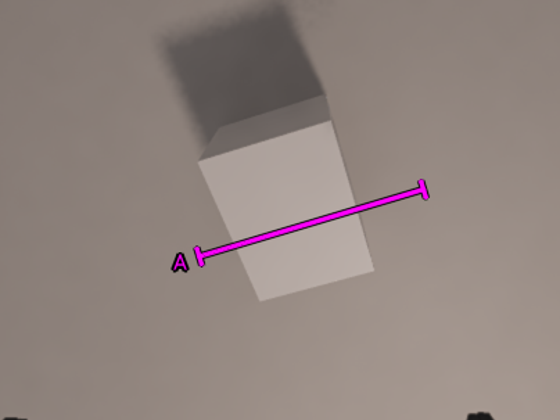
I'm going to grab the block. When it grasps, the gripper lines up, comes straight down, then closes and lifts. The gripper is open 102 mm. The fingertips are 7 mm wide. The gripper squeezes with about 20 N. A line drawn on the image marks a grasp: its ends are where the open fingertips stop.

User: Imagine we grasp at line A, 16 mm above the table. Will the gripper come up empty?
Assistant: No.
